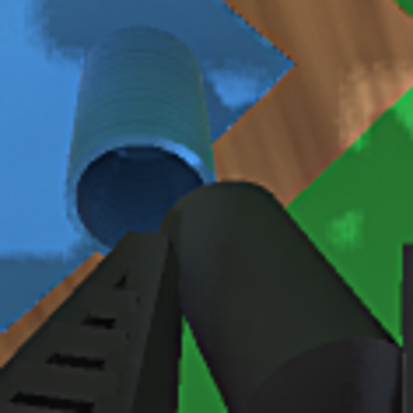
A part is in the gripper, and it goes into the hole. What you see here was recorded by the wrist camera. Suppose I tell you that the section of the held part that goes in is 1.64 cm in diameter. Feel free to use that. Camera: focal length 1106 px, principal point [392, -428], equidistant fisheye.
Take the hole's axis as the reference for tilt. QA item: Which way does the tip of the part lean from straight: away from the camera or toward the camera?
The tip leans 6.6° toward the camera.
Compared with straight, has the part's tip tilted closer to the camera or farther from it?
Closer to the camera.
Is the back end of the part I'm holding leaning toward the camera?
No.
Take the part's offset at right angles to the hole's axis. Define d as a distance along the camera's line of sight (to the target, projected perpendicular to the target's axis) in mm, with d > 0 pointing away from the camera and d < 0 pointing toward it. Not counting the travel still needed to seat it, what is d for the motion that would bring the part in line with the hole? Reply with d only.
5.6
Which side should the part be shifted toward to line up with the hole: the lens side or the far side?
the far side
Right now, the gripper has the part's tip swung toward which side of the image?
Left
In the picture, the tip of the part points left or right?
left
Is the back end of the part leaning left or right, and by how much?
Right, 14.1°
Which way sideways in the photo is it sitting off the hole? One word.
right
